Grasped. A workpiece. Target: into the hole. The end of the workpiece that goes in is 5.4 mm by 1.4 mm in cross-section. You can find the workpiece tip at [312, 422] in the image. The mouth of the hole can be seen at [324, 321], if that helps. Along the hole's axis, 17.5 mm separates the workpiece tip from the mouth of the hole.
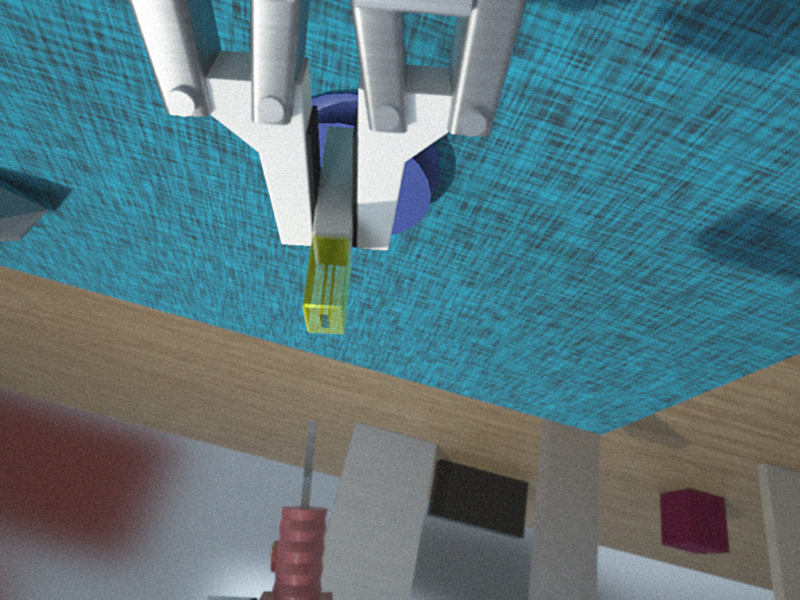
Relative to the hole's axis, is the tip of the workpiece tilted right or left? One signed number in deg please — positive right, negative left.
-1
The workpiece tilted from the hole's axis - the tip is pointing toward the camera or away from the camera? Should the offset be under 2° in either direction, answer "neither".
Toward
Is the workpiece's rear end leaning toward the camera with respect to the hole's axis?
No
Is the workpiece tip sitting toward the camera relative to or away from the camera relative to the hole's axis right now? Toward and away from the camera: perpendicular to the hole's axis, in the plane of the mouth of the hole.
Away
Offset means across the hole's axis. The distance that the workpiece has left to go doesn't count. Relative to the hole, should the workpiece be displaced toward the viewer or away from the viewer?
Toward the viewer
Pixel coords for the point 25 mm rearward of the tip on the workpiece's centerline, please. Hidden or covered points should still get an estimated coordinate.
[299, 566]
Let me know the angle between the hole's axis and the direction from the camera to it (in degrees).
63°
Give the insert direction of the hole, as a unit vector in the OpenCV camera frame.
[0.03, -0.87, 0.50]
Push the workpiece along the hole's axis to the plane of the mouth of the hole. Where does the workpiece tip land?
[321, 340]
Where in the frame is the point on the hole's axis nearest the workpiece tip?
[314, 408]
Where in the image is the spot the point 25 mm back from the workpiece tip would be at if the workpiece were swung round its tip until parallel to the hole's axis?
[296, 568]
